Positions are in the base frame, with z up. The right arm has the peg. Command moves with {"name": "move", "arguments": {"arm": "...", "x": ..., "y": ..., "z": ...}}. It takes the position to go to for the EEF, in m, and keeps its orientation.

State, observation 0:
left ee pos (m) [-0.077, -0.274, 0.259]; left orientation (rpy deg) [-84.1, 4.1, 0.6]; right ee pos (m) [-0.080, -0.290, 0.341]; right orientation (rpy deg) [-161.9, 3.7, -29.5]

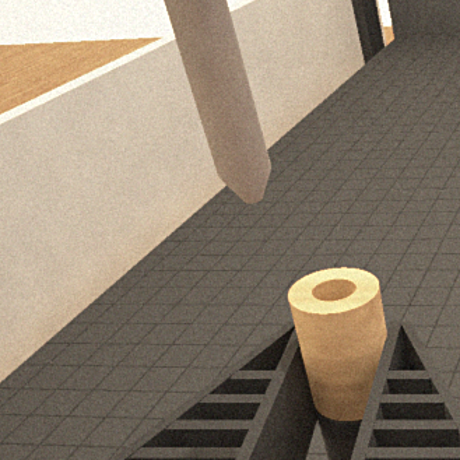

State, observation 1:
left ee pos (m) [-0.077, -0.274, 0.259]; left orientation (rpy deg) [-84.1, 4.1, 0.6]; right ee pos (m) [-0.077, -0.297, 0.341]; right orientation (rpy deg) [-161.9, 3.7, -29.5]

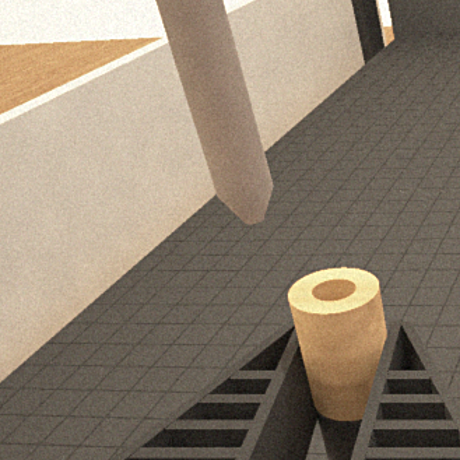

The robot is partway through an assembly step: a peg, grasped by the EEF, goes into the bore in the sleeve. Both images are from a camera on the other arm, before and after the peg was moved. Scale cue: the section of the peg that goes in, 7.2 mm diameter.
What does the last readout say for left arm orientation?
[-84.1, 4.1, 0.6]

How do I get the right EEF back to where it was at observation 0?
{"name": "move", "arguments": {"arm": "right", "x": -0.080, "y": -0.290, "z": 0.341}}
